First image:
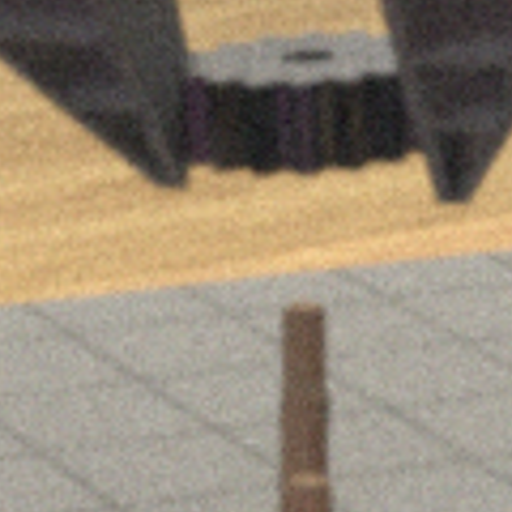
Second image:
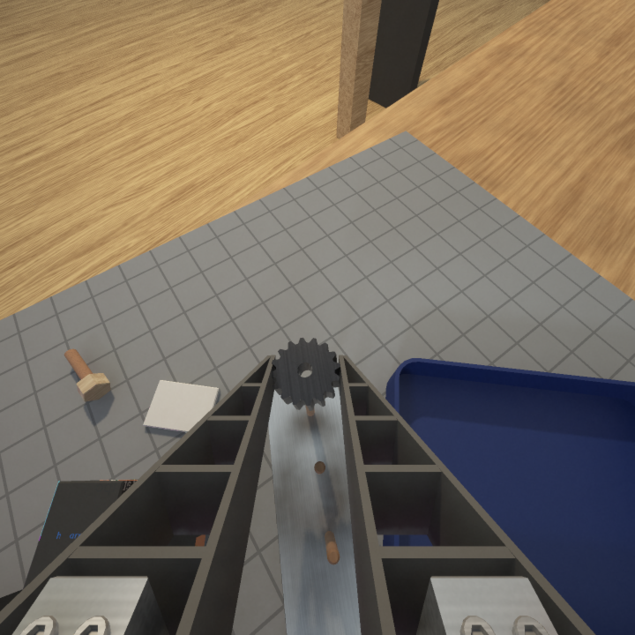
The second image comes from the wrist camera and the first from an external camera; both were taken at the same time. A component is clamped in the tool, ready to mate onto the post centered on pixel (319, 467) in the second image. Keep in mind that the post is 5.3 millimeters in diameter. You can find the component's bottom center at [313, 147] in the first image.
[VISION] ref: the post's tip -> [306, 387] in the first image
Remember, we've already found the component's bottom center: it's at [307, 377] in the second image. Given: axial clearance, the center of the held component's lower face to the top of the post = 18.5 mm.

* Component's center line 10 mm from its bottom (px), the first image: [308, 65]
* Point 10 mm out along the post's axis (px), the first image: [308, 301]
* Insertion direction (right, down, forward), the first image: [-0.04, 0.98, 0.21]
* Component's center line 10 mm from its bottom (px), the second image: [305, 370]
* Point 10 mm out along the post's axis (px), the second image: [320, 466]
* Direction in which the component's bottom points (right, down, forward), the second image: [0.09, 0.46, 0.88]
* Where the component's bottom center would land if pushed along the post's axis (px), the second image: [308, 387]
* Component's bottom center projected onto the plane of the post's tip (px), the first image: [310, 296]
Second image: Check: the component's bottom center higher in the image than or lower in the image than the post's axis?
Higher
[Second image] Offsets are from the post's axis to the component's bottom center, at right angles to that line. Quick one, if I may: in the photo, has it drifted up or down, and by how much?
Up, 37.7 mm
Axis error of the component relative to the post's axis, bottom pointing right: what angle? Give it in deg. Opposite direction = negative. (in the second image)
+5
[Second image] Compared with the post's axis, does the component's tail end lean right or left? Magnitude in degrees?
Left, 5 degrees
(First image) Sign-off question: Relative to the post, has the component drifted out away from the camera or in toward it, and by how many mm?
Out away from the camera, 38.1 mm
